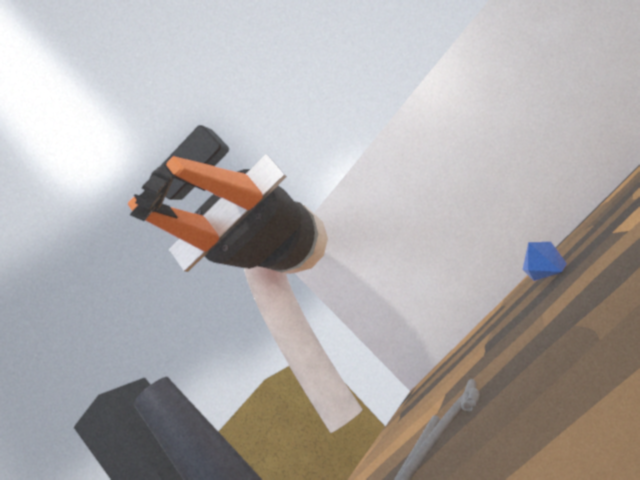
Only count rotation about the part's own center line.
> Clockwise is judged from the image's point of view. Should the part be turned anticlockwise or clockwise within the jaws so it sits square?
Clockwise
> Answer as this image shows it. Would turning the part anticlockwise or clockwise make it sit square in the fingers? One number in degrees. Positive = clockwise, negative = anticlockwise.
19
